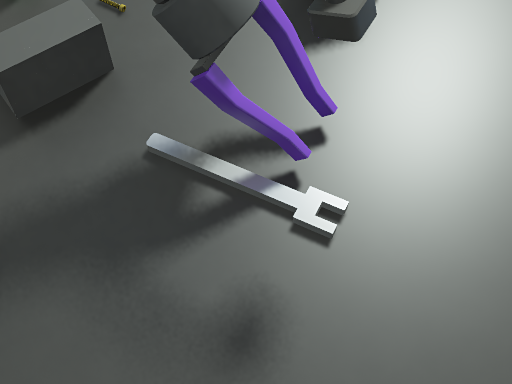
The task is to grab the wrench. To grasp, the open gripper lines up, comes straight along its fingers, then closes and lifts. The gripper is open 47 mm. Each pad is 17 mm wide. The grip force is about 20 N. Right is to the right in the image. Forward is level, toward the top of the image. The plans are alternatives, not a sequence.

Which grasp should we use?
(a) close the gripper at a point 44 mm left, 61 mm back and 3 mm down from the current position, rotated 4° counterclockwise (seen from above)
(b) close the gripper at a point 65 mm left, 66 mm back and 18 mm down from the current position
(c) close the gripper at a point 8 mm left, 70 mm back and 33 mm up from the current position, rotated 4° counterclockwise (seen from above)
(a)

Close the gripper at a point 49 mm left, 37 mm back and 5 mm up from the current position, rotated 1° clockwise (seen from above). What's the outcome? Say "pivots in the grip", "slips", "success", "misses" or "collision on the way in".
misses

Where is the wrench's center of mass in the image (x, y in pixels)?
(250, 182)
